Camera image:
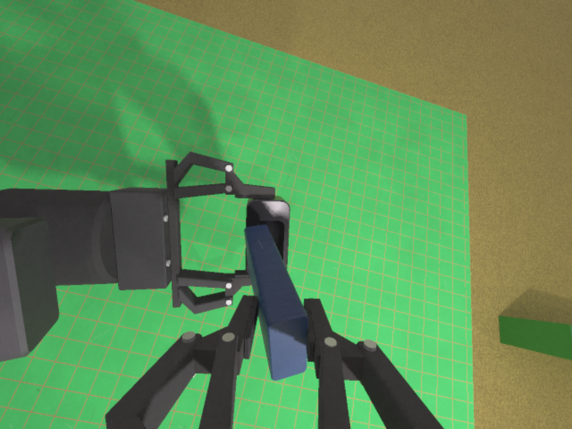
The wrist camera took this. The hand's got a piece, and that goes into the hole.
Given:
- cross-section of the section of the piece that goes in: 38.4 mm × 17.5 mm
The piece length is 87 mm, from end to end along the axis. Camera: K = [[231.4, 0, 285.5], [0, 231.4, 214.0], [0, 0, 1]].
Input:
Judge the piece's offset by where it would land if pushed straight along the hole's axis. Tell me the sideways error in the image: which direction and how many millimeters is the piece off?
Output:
Left, 10 mm
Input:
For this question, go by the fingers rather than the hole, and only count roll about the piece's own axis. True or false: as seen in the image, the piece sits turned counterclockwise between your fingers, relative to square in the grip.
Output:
True
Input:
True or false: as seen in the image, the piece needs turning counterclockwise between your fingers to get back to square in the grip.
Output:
False
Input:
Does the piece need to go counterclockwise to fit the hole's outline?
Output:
No
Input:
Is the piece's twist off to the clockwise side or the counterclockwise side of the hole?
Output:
counterclockwise
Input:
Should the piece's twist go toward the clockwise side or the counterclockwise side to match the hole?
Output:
clockwise
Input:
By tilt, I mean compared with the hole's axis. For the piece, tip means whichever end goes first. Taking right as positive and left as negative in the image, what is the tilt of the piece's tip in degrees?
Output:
-6.4°
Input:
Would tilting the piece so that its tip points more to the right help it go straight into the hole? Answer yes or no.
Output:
yes
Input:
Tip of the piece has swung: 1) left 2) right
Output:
1
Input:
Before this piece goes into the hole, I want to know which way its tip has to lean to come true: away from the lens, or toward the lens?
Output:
Away from the lens
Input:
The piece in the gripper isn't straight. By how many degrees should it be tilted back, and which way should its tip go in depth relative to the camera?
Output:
13.3°, tip away from the camera
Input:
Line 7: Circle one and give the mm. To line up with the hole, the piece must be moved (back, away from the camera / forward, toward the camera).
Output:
Back, away from the camera, 3 mm
